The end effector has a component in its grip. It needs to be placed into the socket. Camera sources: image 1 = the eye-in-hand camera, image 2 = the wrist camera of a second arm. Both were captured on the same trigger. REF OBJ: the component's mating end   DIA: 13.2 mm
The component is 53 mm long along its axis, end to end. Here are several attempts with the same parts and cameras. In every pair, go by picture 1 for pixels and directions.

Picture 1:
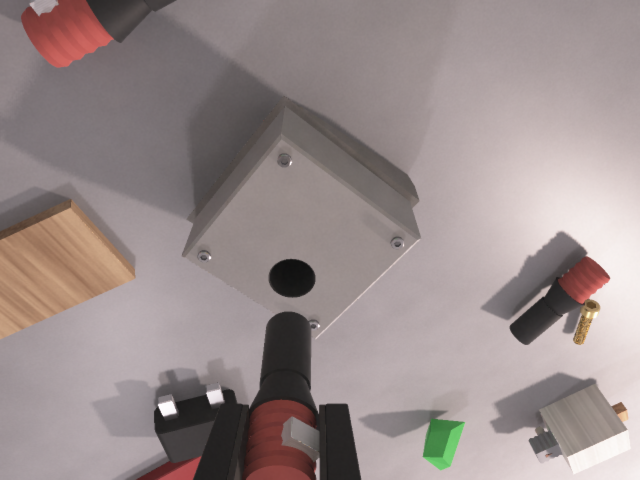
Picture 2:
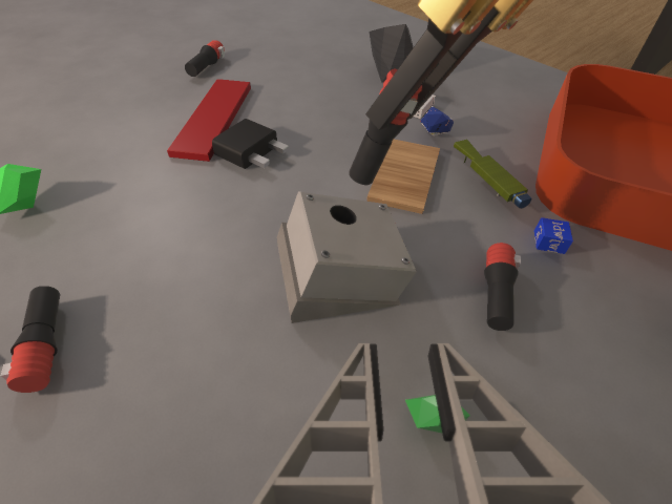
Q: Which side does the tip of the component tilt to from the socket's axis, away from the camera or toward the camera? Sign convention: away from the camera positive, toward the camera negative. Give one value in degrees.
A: 0

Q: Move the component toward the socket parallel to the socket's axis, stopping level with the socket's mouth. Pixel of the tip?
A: [291, 278]

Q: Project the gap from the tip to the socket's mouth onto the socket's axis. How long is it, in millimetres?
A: 25.4 mm

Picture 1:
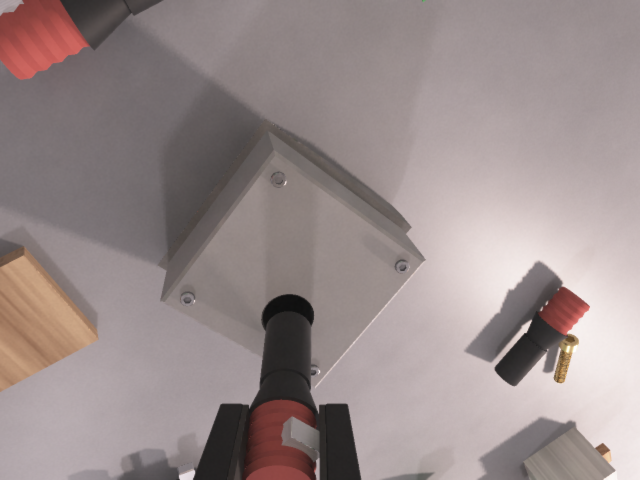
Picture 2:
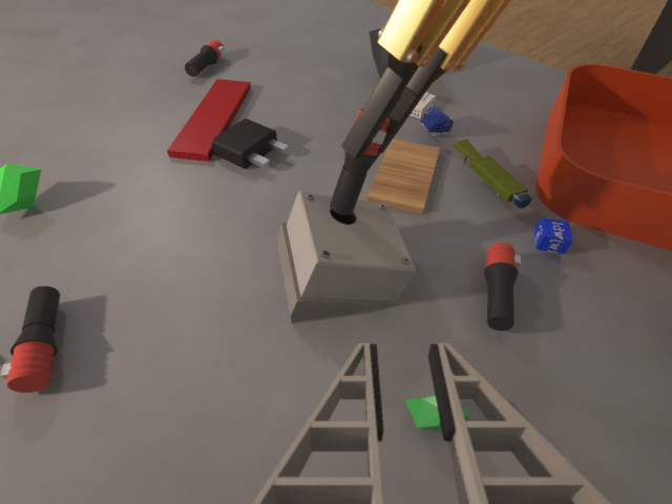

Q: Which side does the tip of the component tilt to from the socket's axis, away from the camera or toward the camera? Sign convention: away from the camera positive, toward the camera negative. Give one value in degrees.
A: -7

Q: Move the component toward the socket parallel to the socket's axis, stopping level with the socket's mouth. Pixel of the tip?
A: [288, 325]

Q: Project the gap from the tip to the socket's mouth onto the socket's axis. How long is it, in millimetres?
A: 1.8 mm

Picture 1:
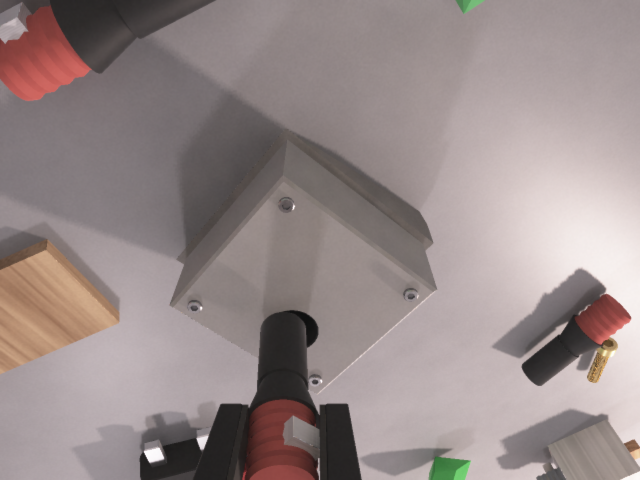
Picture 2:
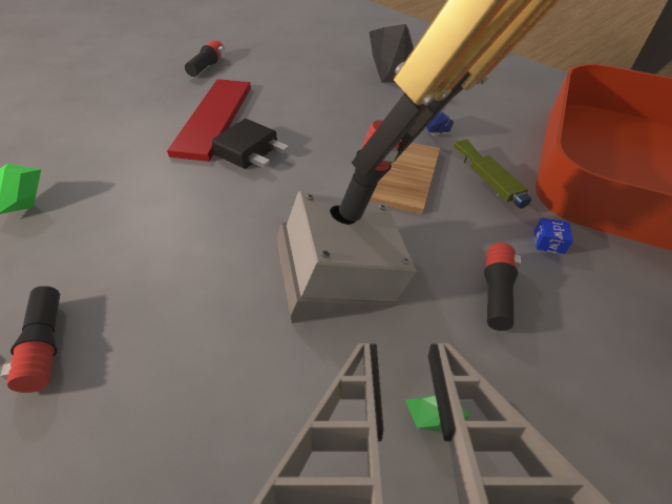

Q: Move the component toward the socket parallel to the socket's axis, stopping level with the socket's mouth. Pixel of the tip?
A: [283, 325]

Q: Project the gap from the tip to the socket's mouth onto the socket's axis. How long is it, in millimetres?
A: 1.8 mm

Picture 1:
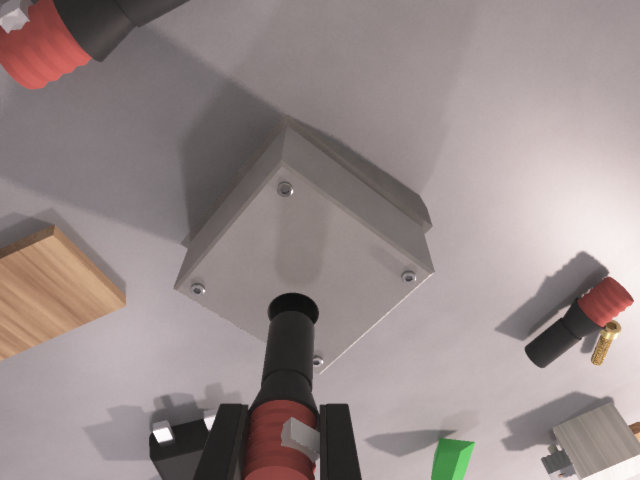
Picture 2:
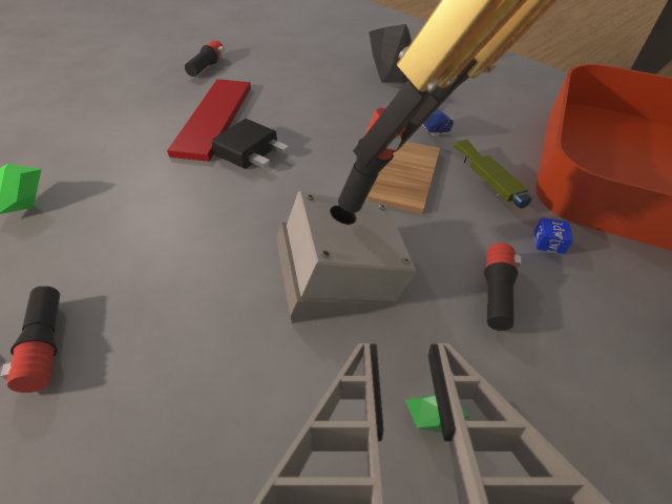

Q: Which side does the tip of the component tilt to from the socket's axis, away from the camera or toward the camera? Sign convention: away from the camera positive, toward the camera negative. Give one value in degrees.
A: 1

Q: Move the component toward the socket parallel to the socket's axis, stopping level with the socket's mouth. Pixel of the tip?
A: [293, 311]

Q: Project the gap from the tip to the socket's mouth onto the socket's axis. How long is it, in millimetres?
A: 7.6 mm

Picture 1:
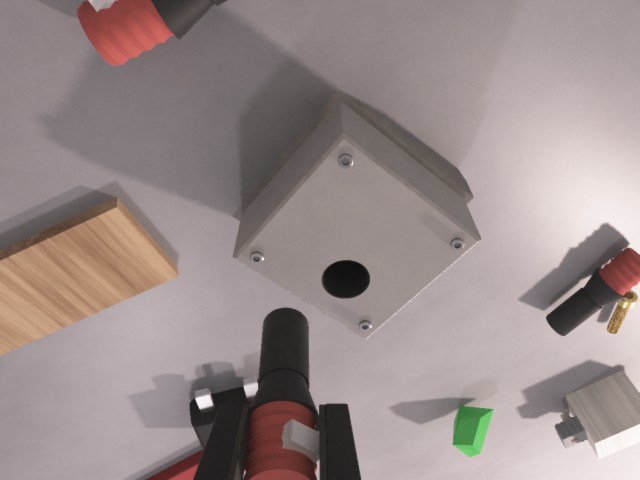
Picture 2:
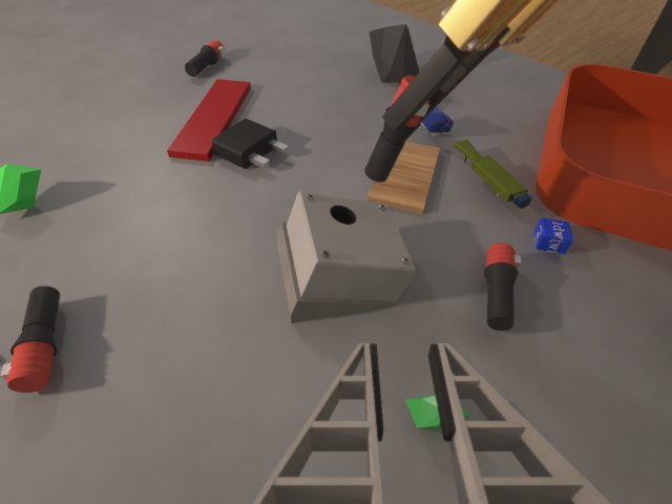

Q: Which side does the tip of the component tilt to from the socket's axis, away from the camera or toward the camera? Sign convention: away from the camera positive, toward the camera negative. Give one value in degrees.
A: 0

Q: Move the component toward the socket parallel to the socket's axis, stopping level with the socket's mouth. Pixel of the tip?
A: [288, 280]

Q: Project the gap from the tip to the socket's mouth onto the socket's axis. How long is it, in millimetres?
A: 20.8 mm

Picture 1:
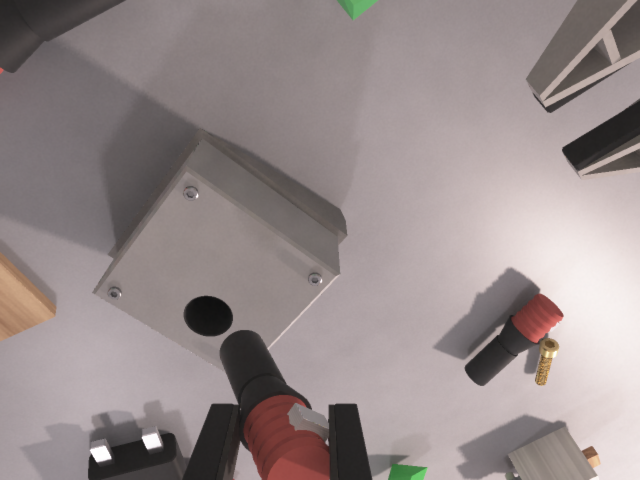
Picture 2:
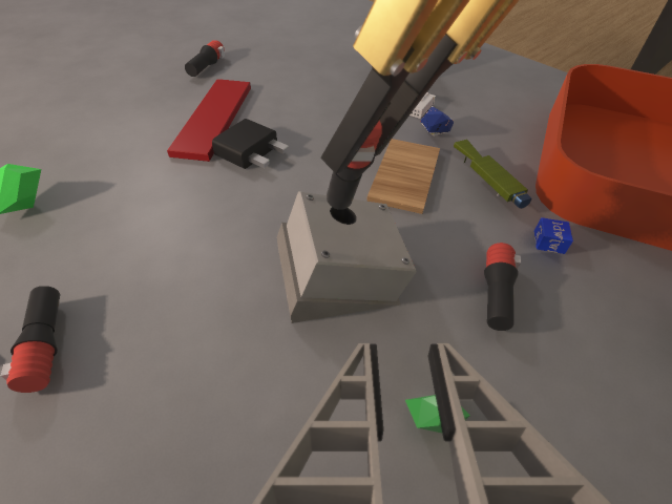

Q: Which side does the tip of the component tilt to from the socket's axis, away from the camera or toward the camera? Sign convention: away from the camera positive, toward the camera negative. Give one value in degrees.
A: 11

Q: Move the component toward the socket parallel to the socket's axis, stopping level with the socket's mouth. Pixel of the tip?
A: [247, 318]

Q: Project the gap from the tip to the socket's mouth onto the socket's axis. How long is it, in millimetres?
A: 15.5 mm
